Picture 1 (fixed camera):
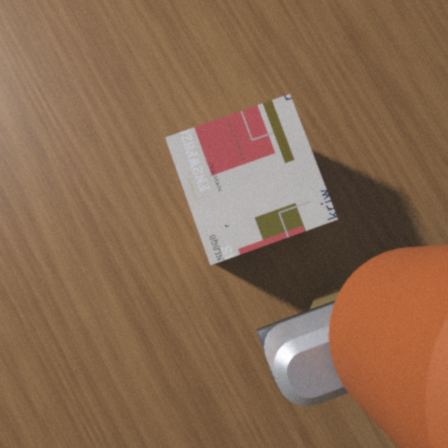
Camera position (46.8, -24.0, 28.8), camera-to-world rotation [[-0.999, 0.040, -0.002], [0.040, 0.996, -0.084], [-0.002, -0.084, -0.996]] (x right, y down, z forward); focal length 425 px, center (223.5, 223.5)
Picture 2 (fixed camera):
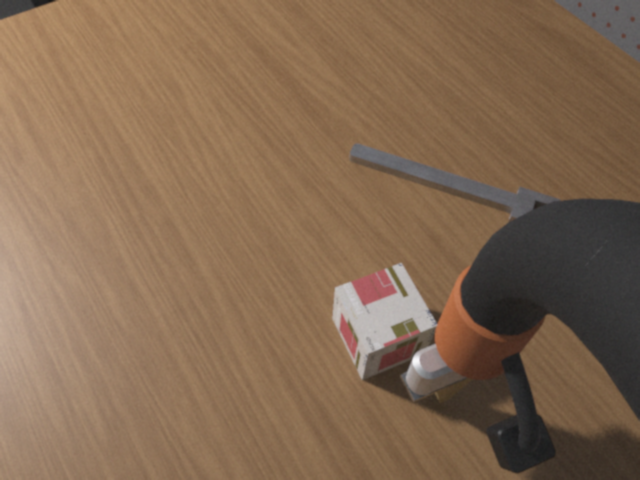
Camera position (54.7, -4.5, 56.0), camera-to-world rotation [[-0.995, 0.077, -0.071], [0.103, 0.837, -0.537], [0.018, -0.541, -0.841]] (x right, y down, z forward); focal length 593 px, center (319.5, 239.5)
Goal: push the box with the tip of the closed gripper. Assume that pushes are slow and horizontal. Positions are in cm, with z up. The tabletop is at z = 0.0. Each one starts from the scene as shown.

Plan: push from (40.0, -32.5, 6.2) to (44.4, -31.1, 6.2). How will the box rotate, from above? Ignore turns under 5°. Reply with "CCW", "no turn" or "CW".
CCW

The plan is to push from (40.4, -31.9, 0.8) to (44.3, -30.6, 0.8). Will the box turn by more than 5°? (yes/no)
yes
